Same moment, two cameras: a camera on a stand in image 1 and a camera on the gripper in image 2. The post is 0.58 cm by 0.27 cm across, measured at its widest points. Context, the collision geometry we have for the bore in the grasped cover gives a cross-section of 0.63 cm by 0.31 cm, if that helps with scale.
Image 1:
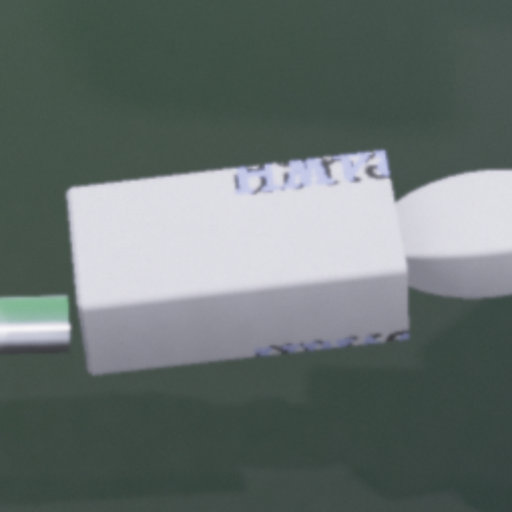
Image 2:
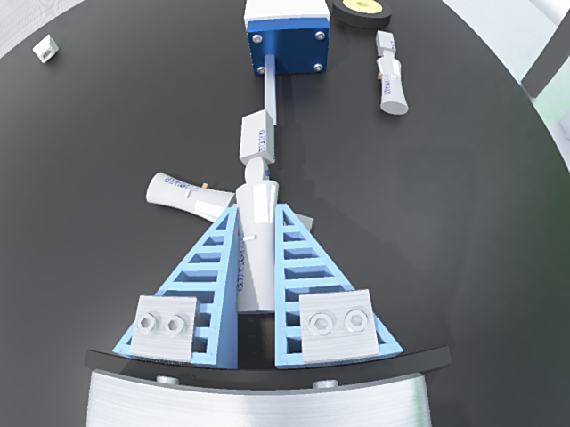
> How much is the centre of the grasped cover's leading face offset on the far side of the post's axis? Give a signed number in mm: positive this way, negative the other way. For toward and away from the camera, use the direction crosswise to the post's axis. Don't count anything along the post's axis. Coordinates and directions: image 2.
-6.3

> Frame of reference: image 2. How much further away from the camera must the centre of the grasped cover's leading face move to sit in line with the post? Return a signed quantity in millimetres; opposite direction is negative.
6.3

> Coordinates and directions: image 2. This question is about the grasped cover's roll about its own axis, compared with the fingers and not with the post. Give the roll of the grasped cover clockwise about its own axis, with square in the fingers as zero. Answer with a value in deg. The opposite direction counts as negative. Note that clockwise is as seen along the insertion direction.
-19.3

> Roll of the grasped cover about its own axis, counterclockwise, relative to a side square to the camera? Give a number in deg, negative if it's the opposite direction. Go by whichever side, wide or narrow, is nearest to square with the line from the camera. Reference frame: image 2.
27.5

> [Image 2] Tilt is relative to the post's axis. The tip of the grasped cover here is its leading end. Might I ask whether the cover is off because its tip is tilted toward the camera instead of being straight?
No

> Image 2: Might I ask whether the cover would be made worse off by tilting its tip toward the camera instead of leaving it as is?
No

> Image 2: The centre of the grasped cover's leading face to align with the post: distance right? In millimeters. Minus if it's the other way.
5.7

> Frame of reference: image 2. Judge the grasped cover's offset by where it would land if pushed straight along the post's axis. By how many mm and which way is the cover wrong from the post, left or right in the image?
5.7 mm left

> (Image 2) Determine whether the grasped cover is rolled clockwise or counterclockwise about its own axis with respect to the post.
Counterclockwise

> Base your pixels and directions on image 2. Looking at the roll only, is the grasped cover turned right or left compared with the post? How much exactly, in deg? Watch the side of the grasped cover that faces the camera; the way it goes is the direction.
Left, 19.3 deg
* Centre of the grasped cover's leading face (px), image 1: [77, 281]
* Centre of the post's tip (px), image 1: [68, 324]
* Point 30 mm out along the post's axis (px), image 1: [460, 313]
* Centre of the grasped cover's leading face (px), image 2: [258, 119]
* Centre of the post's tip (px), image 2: [270, 126]
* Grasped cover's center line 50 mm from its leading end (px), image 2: [256, 221]
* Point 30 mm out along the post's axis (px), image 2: [271, 183]
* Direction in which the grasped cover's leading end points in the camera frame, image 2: [-0.05, -0.90, 0.44]
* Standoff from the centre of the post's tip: 0.7 mm
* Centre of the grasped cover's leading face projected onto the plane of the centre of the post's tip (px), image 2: [258, 118]
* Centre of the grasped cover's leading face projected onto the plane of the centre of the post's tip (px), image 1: [68, 282]

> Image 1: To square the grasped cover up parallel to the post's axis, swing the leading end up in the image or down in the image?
Up

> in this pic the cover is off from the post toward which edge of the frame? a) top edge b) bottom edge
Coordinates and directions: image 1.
a
